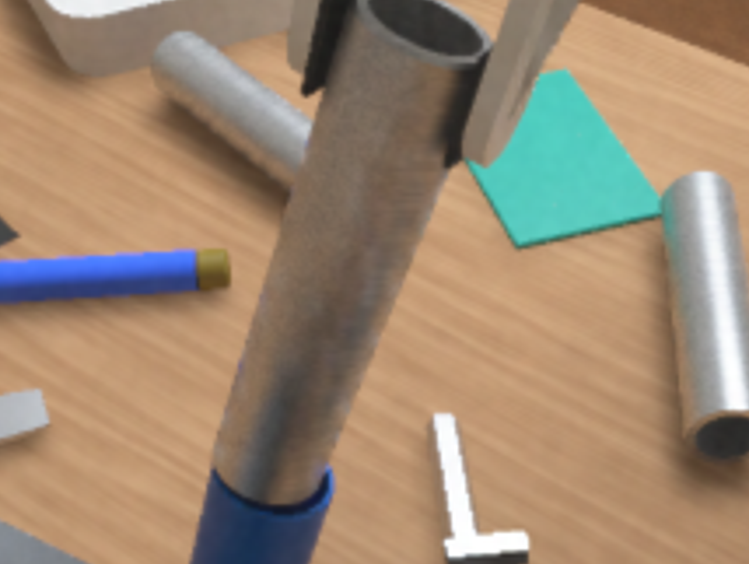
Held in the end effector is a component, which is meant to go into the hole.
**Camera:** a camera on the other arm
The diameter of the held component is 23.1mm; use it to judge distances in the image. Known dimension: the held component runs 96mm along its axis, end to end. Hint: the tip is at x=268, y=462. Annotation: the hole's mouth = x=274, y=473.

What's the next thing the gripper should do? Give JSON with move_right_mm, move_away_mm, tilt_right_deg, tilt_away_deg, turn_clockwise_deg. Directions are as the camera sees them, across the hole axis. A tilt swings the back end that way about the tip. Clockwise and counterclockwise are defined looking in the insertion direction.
{"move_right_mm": 1.9, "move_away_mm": 0.2, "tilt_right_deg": -3, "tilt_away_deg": 1, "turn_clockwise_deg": 0}
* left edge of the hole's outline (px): x=219, y=458
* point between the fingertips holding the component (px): x=398, y=114
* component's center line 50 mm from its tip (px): x=337, y=270
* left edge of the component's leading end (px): x=213, y=444
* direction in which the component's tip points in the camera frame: [-0.35, 0.66, 0.67]
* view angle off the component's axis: 46 degrees
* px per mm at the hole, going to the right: 4.9
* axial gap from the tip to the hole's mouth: 3 mm
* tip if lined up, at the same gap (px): x=277, y=463
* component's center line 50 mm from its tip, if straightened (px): x=322, y=262
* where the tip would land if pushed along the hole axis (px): x=265, y=471
